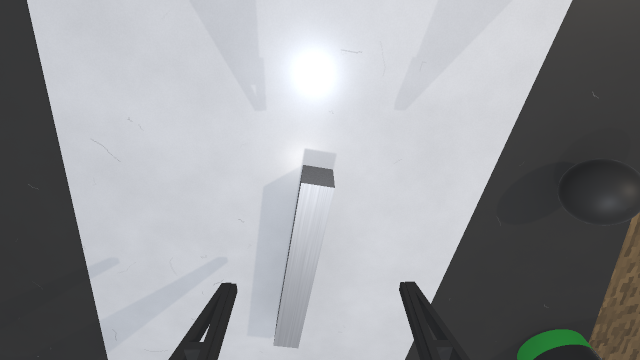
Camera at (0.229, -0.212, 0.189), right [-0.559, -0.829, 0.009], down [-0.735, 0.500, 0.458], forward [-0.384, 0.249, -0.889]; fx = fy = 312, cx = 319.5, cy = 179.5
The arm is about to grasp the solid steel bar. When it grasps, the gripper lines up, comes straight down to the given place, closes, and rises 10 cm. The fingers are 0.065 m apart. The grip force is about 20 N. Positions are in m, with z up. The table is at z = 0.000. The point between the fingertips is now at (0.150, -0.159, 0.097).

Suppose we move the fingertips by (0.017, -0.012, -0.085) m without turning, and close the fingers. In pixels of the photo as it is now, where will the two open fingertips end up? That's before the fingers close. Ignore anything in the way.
(265, 156) and (371, 156)

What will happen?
The fingers miss it, and close on air.

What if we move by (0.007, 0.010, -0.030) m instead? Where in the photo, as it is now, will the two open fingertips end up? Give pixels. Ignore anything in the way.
(226, 238) and (360, 238)

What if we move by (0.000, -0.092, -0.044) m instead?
(414, 128) and (557, 127)

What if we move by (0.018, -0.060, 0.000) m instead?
(339, 178) and (535, 177)

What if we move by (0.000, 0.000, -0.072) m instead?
(264, 196) and (371, 195)
